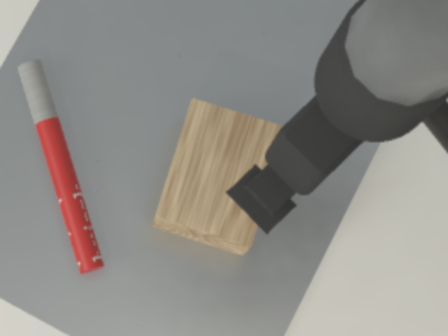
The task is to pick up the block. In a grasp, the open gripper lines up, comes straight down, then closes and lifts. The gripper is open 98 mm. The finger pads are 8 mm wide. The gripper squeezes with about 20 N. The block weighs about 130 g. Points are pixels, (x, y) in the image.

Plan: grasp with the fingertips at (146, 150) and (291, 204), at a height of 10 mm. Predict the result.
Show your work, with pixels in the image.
Way in: clear.
The fingers overlap it by 37 mm from their tips.
Width at the pads: 60 mm
Once gripped, the pads press on it head-on.
Weight: about 130 g
Center of mass: (217, 177), 3 mm horizontally from the middle of where it's gripped
The pads can hold that.
Answer: It's held firmly, and lifts cleanly.
